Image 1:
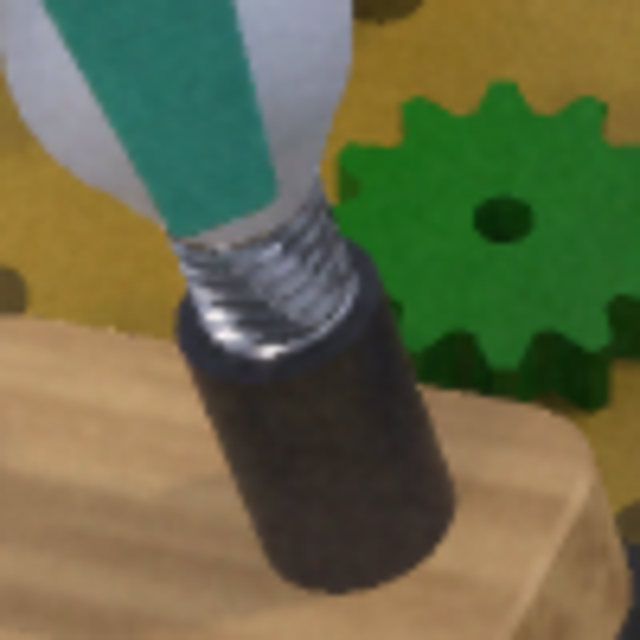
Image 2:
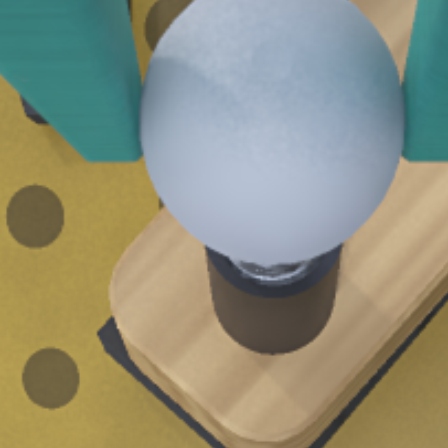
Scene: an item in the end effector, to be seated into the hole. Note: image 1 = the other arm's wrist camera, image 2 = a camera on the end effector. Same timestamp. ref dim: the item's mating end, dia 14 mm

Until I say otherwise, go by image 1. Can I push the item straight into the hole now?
Yes. It's lined up and straight, so push it straight in.
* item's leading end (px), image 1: (281, 303)
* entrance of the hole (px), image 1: (277, 305)
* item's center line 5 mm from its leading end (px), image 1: (265, 261)
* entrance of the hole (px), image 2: (273, 227)
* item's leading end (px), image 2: (272, 229)
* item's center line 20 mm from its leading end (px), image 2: (272, 166)
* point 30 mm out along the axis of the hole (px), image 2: (273, 125)
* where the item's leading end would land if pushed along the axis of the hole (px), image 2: (272, 229)
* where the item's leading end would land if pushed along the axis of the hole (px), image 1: (281, 304)
